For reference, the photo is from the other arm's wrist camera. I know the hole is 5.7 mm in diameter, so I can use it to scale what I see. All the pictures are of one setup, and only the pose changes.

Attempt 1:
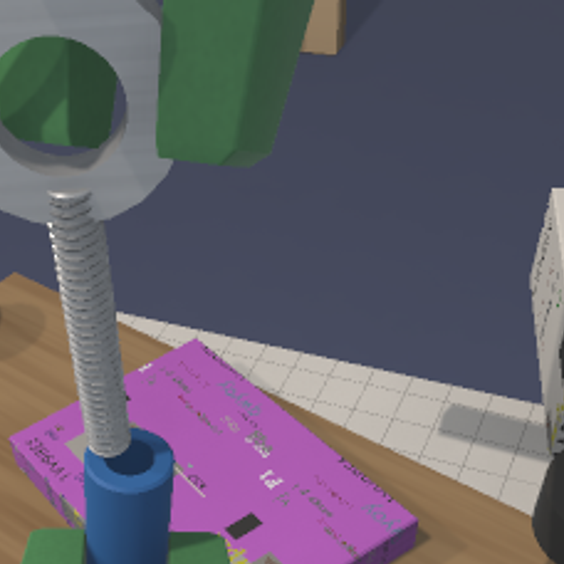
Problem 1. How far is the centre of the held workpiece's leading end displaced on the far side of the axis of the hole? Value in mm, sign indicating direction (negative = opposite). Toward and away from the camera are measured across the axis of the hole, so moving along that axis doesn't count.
1.1
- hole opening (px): [129, 456]
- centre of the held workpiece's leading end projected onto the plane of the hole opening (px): [109, 449]

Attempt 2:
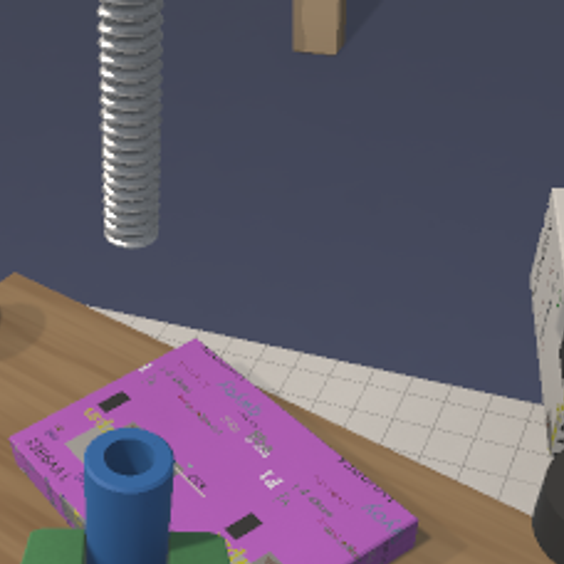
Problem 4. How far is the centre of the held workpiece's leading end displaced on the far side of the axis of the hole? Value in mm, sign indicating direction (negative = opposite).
1.4
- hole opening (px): [129, 456]
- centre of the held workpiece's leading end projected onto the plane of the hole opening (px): [126, 448]

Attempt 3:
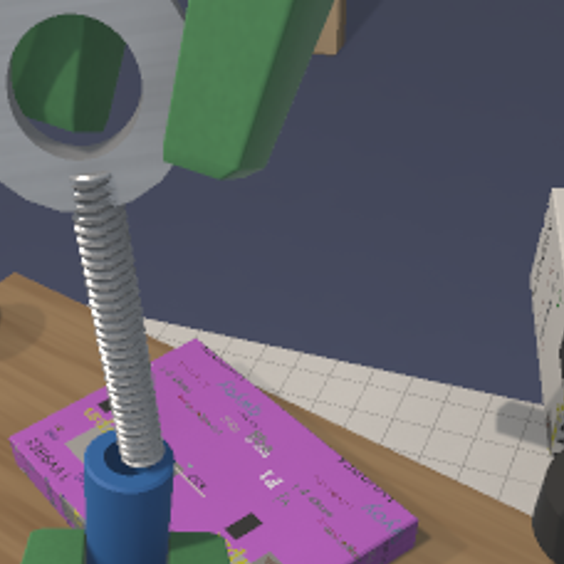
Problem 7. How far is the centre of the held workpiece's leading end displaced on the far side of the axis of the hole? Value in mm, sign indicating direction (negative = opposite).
-0.2
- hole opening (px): [129, 456]
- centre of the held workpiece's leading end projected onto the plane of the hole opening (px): [142, 458]

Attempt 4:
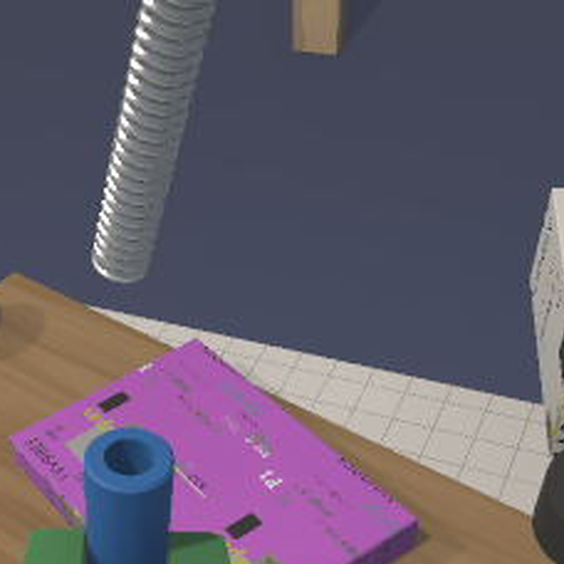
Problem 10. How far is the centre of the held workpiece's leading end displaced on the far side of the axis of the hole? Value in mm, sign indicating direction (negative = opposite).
-4.0
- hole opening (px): [129, 456]
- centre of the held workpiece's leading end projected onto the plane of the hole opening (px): [117, 483]

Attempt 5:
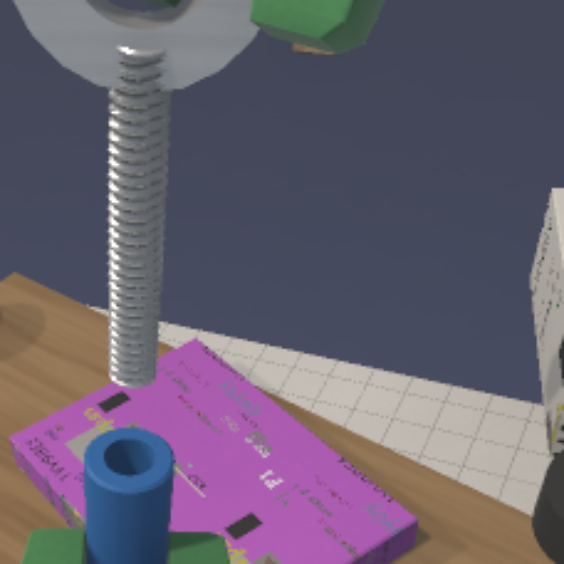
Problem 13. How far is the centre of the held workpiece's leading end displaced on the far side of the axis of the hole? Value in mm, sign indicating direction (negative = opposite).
0.2
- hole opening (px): [129, 456]
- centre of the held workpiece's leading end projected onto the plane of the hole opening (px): [130, 455]

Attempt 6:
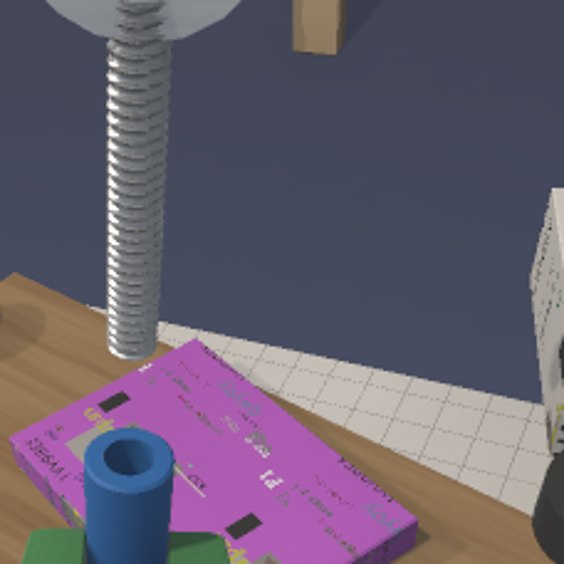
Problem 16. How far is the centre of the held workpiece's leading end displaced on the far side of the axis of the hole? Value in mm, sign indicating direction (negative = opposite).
0.0
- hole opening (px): [129, 456]
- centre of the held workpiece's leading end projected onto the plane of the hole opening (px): [129, 456]

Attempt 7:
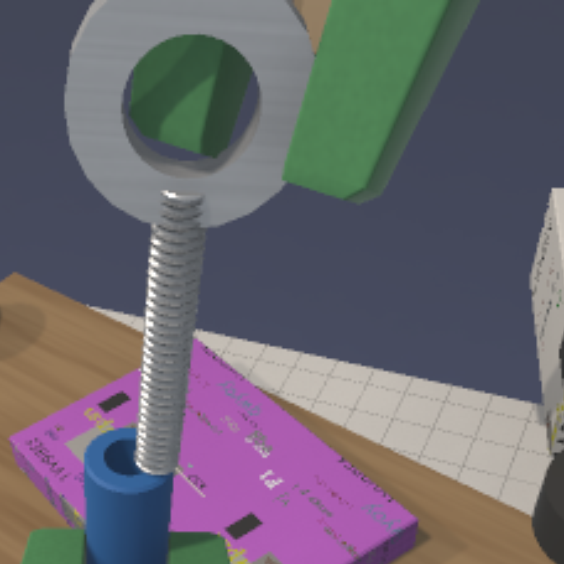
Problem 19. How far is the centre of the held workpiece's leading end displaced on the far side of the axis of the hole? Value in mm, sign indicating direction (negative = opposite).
-0.8
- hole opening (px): [129, 456]
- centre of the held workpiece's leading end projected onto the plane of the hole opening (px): [156, 462]

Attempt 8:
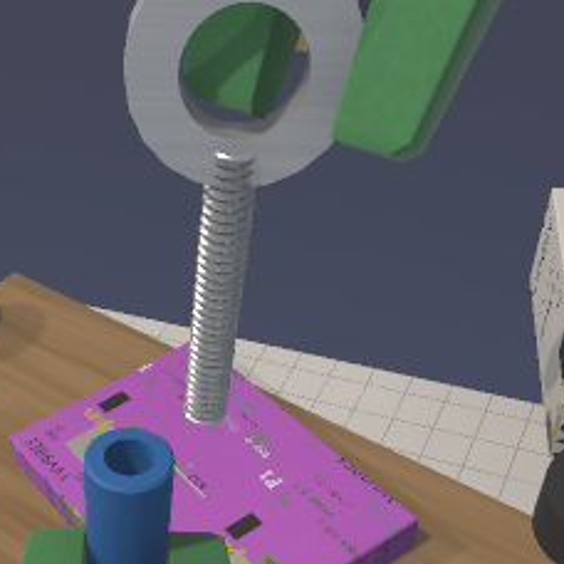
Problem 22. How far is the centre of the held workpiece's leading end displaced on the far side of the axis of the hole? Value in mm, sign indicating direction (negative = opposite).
7.8
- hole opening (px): [129, 456]
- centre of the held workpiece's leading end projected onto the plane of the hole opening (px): [204, 413]
